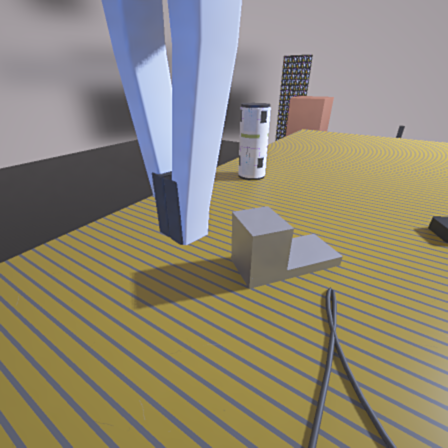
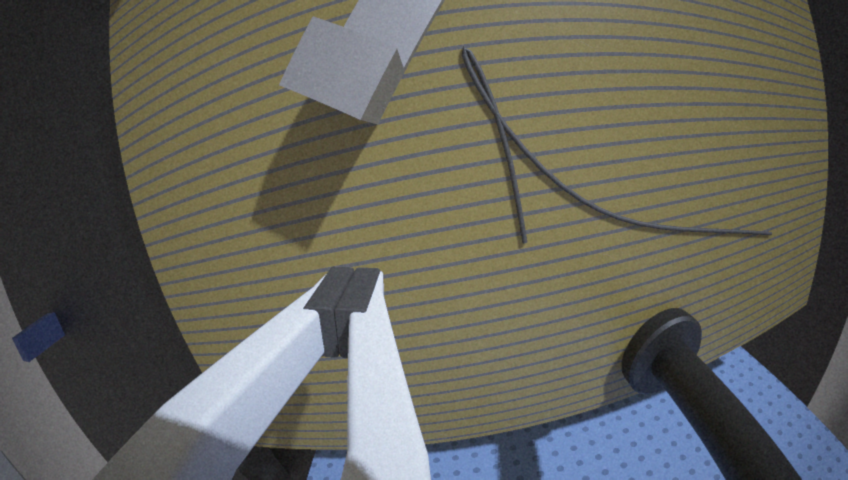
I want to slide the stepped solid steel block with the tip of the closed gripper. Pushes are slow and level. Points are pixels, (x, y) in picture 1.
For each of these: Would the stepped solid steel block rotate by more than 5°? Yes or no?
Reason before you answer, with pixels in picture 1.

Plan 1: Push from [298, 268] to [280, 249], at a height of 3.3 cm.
Center of mass: [270, 248]
The line of the push goes through the center of mass.
That leaves almost no lever to turn it.
Answer: No
